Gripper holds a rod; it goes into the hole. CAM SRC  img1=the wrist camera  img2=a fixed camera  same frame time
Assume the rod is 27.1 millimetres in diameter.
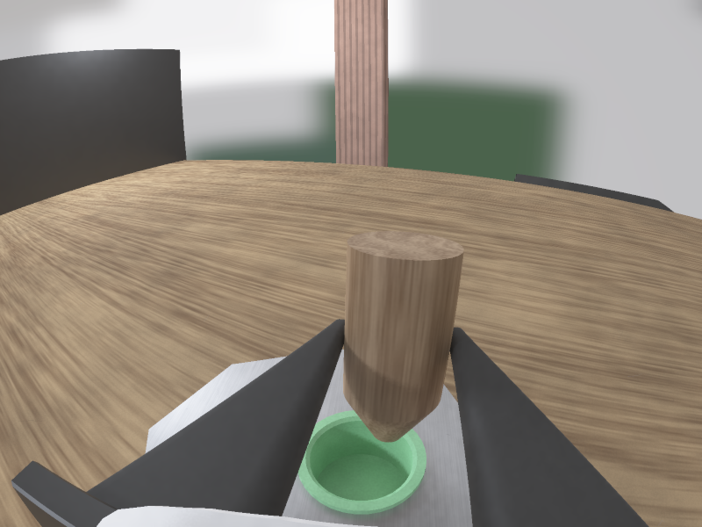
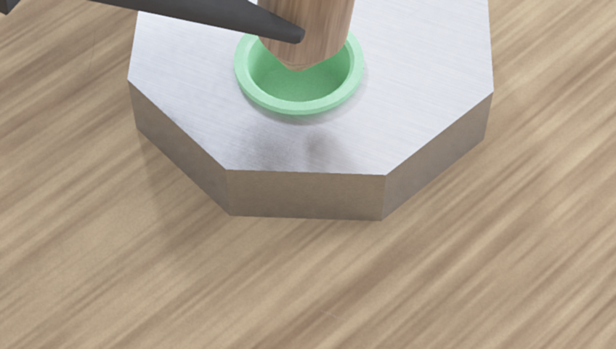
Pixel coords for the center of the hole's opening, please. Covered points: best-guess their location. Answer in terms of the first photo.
(361, 455)
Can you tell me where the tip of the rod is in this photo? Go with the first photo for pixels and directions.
(387, 432)
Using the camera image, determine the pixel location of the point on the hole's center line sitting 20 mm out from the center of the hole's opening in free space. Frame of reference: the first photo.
(362, 413)
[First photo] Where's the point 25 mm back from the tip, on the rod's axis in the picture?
(395, 363)
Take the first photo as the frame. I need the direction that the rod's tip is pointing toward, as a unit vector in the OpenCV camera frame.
[-0.03, 0.96, 0.29]
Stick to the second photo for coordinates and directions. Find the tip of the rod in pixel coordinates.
(296, 59)
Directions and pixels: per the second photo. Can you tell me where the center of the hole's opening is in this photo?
(298, 59)
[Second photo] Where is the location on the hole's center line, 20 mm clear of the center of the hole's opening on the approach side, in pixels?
(298, 14)
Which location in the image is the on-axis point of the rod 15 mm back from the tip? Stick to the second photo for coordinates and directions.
(301, 28)
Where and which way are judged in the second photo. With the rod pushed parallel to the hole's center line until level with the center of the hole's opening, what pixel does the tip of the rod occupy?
(296, 78)
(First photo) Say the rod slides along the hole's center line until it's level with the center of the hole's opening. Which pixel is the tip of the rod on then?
(385, 449)
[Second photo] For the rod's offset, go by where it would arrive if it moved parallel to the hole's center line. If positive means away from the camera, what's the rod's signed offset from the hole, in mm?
-8 mm
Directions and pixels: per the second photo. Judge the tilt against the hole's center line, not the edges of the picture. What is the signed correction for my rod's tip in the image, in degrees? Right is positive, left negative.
6°
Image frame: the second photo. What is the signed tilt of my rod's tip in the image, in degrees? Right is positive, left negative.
-6°
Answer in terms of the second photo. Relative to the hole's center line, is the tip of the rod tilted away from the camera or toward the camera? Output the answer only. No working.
Away
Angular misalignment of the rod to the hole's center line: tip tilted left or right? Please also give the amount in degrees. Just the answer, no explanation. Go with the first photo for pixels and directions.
2° left
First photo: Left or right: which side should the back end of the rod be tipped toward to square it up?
Left
